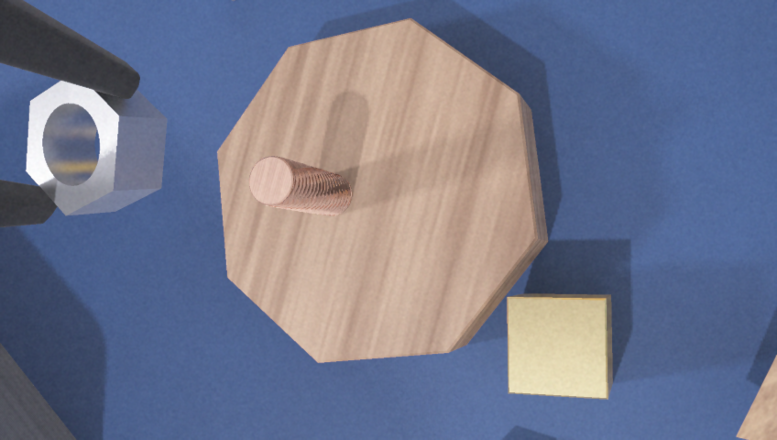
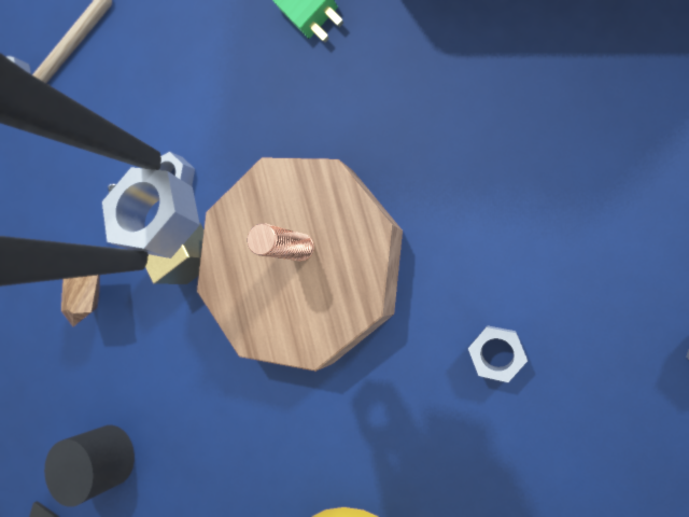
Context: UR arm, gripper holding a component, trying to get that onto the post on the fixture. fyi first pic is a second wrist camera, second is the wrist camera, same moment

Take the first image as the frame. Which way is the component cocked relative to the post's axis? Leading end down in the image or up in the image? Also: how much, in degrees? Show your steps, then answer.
Leading end at (122, 145)
10 mm back along its center line: (60, 144)
If it were straight, that would be at (67, 133)
The difference has a component of 12.8 px down in the image
At about 7.98 px/mm, that's 12.8 / 7.98 = 1.6 mm
Its rear end leans asin(1.6 / 10) = 9° that way, so its leading end points up in the image
=> 9° up
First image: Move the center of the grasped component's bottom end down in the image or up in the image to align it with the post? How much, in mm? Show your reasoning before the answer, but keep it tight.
Leading end at (122, 145), post at (270, 180)
Gap along the axis ≈ 41.3 mm
Pushed straight on, it lands at (269, 179)
Its miss has a component of 0.8 px up in the image
Scale that way ≈ 5.22 px/mm
Offset = 0.8 / 5.22 = 0.2 mm
=> 0.2 mm down
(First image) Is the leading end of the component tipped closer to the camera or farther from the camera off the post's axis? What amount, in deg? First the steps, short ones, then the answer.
If it were straight, the component would be seen about 41° from end-on
It's seen about 47° from end-on
Its rear end leans 47 - 41 = 6° farther from the camera, so its leading end points closer to the camera
=> 6° closer
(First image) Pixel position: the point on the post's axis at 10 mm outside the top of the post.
(242, 174)
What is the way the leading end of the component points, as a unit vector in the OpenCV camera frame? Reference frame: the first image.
[0.44, -0.08, 0.89]
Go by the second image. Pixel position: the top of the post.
(260, 239)
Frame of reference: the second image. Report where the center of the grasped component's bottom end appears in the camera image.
(165, 220)
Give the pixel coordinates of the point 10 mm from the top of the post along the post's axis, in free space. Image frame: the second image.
(242, 235)
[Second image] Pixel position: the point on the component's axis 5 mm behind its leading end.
(149, 212)
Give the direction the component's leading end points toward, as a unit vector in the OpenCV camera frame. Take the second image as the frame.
[0.30, 0.24, 0.92]
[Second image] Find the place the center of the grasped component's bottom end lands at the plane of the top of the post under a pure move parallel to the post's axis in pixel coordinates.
(261, 239)
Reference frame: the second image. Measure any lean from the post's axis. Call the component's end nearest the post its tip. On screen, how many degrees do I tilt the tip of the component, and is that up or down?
10°, up
